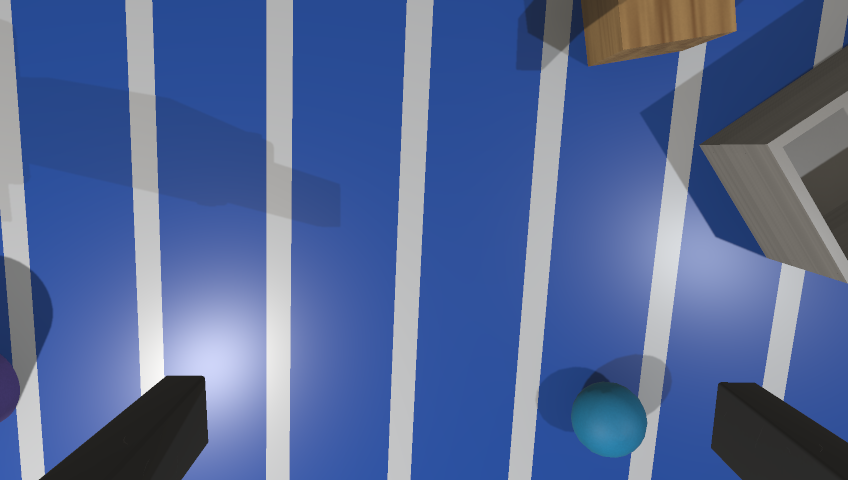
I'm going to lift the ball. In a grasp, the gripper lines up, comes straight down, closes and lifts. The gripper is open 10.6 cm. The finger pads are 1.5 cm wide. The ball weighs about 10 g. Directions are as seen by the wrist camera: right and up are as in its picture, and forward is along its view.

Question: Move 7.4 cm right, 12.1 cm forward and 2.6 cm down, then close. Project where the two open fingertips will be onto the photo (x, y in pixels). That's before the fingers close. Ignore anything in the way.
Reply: (491, 382) and (736, 385)

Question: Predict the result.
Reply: A finger catches its edge, and pushes it aside.
